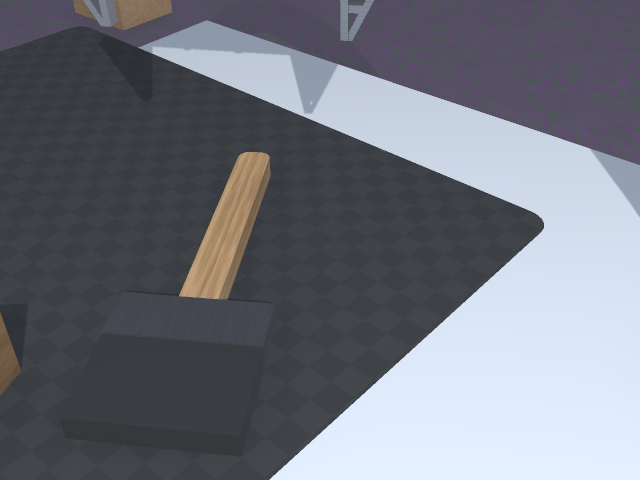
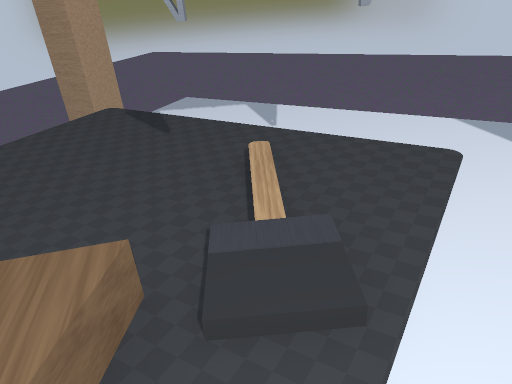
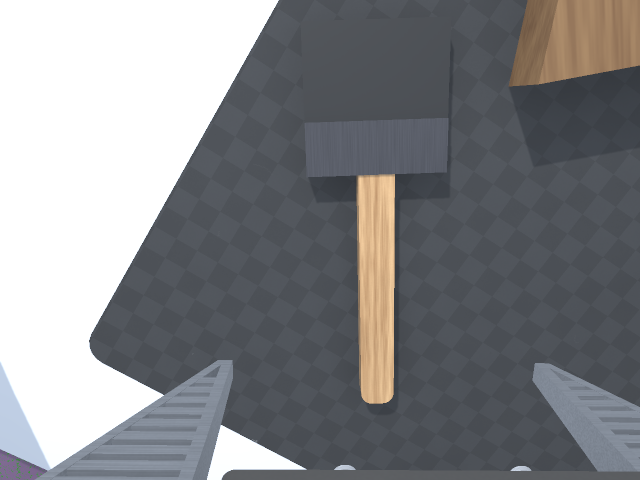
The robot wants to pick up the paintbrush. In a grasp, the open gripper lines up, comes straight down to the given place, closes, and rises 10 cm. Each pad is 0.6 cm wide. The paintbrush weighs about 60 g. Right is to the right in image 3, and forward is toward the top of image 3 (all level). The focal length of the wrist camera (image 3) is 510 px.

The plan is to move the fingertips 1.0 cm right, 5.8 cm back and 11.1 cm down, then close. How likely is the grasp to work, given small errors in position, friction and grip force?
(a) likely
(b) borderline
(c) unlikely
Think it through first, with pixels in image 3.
Open fingertips: (285, 361) and (457, 363)
Their height above the table: 0.6 cm
Way in: clear.
The fingers overlap it by 0.6 cm from their tips.
Width at the pads: 1.7 cm
Once gripped, the pads press on it head-on.
Weight: about 60 g
Center of mass: (375, 171), 10.7 cm horizontally from the middle of where it's gripped
The pads can hold that.
Answer: a

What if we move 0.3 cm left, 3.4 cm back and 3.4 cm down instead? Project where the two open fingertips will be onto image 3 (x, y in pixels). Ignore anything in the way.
(242, 402) and (482, 404)

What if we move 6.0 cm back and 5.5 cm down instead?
(256, 425) and (468, 426)
